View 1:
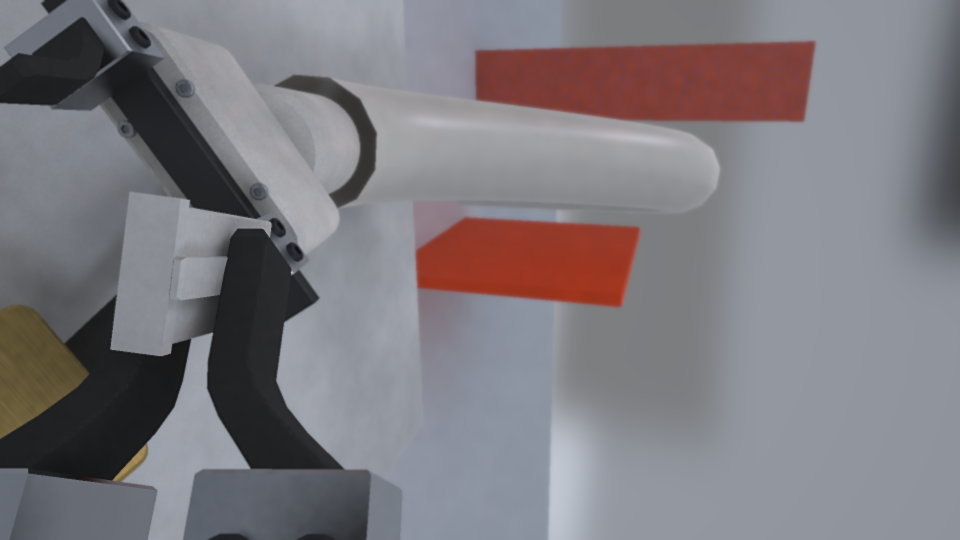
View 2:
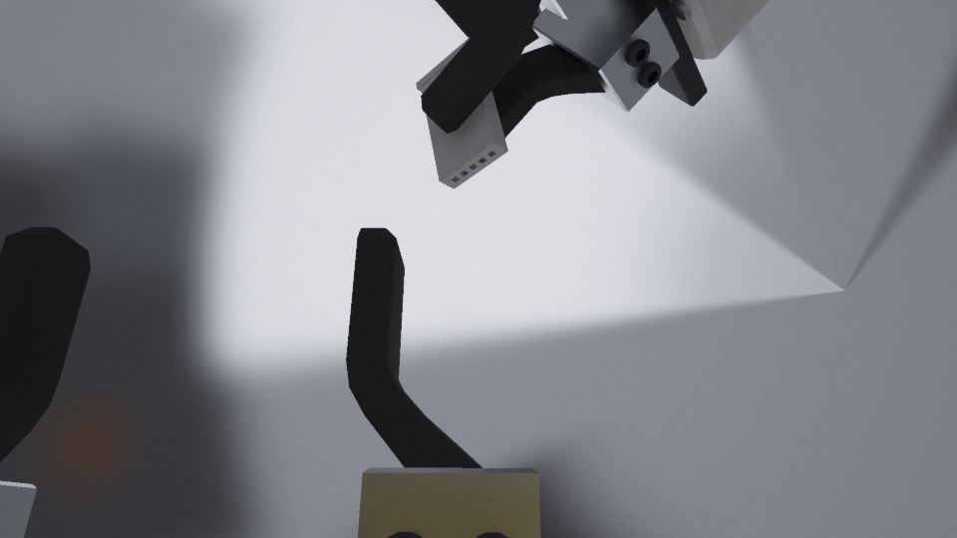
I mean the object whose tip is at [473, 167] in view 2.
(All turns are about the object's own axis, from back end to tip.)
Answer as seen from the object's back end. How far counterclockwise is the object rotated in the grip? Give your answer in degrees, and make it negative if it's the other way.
-7
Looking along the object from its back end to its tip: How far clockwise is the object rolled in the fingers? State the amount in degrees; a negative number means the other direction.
7
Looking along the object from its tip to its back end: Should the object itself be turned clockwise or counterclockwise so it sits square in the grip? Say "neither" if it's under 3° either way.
Clockwise
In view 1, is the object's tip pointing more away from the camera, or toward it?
Away
